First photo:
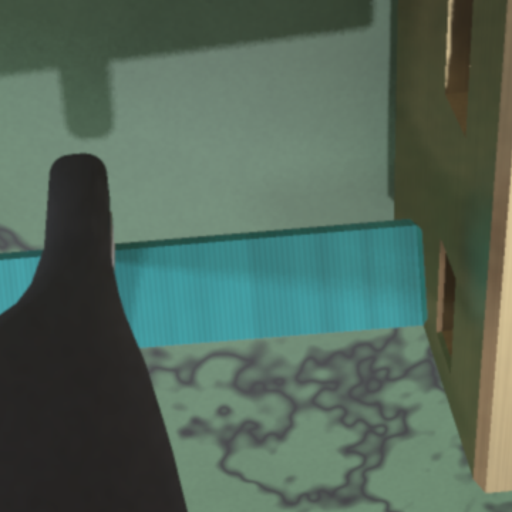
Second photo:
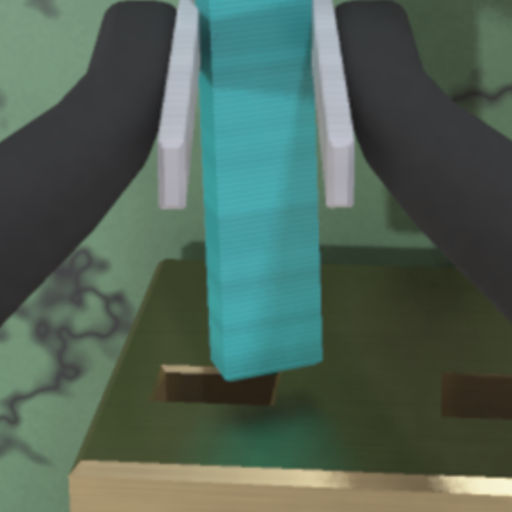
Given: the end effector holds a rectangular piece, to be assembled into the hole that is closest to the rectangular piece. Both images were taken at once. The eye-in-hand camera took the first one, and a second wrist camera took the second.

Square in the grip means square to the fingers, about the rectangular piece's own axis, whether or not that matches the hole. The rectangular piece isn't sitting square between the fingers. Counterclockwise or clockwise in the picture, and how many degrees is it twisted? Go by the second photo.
Counterclockwise, 19°
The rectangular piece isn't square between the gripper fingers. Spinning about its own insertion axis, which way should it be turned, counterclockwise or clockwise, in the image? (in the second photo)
clockwise
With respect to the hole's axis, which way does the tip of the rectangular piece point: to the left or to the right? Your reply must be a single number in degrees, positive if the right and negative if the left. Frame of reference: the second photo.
1
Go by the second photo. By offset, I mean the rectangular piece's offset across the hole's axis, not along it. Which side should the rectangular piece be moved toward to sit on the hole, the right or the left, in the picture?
left
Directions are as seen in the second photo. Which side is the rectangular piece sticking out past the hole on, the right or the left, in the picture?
right
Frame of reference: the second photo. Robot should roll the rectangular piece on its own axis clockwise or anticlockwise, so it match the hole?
clockwise
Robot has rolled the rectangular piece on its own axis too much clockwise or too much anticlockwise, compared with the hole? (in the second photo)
anticlockwise
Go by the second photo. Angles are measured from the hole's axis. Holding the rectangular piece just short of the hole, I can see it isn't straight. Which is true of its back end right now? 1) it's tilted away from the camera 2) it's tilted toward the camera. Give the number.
1
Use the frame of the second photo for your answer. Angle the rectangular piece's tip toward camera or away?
away
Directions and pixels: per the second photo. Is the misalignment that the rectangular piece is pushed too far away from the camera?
No
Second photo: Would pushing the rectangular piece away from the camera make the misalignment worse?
No
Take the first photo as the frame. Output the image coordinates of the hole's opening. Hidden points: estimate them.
(445, 306)
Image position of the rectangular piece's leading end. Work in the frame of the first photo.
(422, 270)
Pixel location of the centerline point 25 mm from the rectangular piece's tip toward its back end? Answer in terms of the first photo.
(166, 291)
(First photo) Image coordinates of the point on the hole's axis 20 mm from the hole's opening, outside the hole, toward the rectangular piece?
(245, 324)
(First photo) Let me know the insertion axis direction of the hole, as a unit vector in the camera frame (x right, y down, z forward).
[1.00, -0.09, 0.00]
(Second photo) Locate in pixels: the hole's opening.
(216, 385)
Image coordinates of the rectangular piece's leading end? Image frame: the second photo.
(266, 365)
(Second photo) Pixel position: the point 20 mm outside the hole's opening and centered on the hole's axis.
(211, 193)
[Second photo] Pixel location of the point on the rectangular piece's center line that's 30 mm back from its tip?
(255, 63)
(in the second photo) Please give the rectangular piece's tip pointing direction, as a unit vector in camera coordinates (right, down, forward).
[0.03, 0.98, 0.21]
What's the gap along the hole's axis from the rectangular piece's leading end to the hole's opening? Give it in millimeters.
3 mm
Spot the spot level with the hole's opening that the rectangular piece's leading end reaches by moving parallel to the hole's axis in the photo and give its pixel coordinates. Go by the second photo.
(267, 389)
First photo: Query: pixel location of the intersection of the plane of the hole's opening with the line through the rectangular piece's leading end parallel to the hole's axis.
(448, 268)
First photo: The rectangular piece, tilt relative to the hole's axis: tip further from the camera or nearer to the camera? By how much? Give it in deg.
Nearer, 3°
